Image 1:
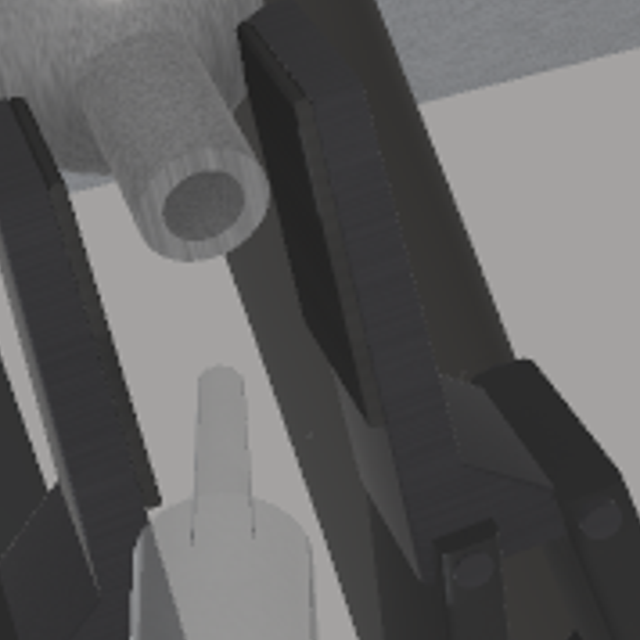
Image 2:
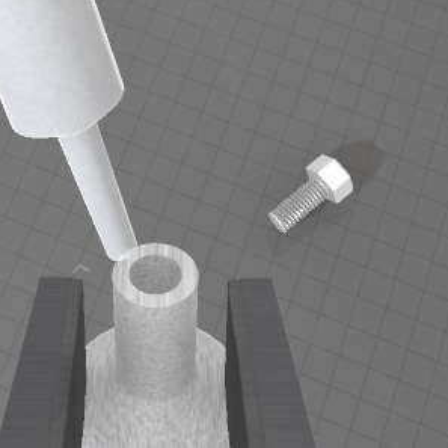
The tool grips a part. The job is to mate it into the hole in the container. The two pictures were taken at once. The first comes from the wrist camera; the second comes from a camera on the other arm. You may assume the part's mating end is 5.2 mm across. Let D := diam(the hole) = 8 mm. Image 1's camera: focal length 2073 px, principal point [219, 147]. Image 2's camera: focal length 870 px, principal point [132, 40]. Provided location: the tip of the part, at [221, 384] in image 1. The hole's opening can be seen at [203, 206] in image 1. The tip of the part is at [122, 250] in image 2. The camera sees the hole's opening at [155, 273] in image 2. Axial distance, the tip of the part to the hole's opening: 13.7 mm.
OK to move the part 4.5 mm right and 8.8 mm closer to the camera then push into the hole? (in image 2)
Not yet. That move goes the wrong way. Swing the part's back end 16 degrees right and 7 degrees closer to the camera, pivoting on its tip. Move the part 4.5 mm right and 8.8 mm farther from the camera. Then slide it straight in.
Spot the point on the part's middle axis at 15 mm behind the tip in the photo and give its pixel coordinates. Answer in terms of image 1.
[222, 496]
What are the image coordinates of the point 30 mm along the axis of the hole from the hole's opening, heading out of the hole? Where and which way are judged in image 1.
[312, 418]
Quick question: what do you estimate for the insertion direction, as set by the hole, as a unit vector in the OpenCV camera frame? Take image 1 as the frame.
[-0.30, -0.55, 0.78]
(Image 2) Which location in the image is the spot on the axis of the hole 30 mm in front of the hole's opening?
[155, 110]
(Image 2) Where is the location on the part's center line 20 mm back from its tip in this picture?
[74, 123]
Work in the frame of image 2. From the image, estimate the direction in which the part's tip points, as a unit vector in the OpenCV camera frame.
[0.29, 0.87, 0.39]
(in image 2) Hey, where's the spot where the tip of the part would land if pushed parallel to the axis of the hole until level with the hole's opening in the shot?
[124, 321]
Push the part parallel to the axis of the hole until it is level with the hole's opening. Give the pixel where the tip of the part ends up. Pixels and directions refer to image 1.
[177, 291]
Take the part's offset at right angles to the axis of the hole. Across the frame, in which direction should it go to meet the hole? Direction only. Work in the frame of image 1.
right
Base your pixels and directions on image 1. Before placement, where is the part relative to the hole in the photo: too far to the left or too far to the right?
It's too far to the left.
